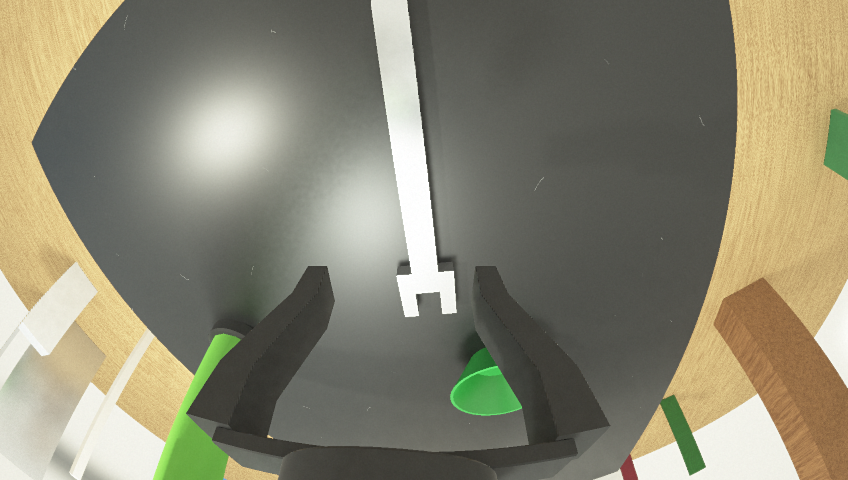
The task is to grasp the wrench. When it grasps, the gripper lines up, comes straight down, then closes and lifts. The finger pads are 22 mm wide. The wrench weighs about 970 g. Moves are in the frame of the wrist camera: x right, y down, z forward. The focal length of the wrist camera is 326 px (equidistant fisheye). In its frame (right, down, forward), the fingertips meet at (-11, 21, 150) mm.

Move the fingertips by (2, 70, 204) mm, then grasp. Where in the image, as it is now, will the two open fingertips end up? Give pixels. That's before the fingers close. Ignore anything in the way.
(385, 321) and (446, 321)

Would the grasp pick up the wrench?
No.

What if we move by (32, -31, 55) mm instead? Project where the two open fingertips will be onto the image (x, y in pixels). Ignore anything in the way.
(404, 224) and (508, 224)

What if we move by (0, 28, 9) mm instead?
(338, 335) and (469, 336)

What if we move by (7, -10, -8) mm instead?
(340, 264) and (491, 264)

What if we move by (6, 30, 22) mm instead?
(354, 332) and (475, 332)

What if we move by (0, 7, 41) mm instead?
(350, 286) and (462, 286)

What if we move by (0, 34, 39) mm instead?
(350, 331) and (461, 332)

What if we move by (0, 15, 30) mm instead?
(346, 303) and (464, 303)

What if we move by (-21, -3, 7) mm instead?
(296, 275) and (428, 276)
